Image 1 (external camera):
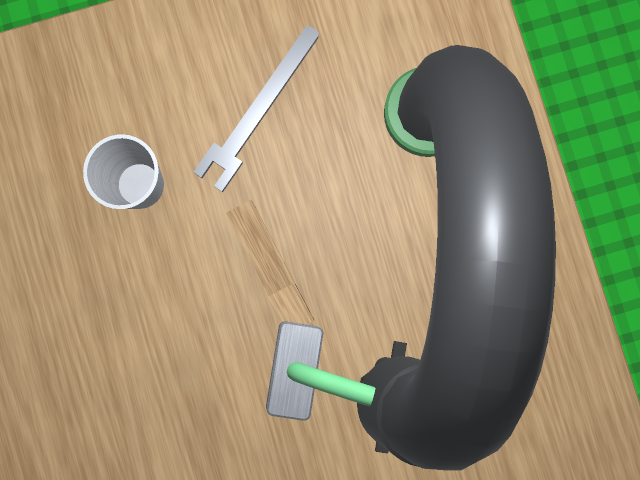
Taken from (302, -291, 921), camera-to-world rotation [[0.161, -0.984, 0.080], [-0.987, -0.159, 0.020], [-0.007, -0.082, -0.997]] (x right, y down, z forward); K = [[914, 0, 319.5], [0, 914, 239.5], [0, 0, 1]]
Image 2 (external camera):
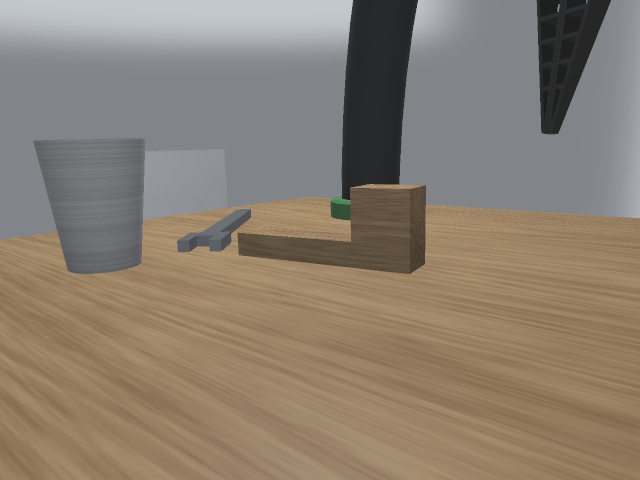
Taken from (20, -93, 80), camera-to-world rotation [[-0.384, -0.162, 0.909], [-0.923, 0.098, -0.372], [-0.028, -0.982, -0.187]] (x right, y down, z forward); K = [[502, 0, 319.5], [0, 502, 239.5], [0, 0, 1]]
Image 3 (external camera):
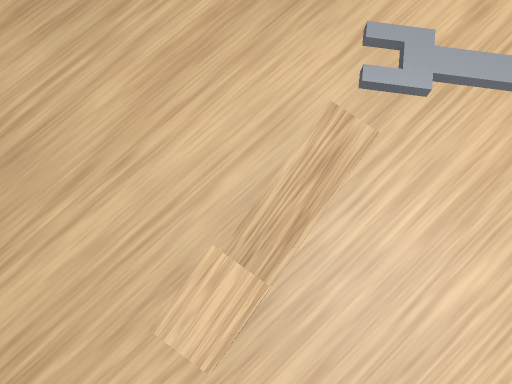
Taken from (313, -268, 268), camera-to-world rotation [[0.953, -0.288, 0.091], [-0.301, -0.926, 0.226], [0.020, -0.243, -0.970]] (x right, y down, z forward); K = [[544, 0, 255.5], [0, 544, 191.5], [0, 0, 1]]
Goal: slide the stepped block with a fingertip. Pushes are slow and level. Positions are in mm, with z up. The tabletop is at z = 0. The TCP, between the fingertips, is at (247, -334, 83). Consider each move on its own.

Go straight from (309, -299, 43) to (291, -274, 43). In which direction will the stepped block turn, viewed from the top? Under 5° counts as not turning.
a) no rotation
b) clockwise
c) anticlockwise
b

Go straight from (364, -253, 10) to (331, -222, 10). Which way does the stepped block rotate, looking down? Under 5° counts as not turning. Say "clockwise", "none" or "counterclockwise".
counterclockwise

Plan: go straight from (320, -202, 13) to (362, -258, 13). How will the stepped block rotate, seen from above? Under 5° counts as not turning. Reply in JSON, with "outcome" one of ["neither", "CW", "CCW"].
{"outcome": "CW"}

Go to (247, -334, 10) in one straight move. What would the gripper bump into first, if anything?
Nothing

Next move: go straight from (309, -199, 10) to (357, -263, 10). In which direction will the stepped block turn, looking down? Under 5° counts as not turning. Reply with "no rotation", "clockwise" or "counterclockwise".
clockwise

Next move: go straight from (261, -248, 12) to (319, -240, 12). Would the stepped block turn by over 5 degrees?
Yes
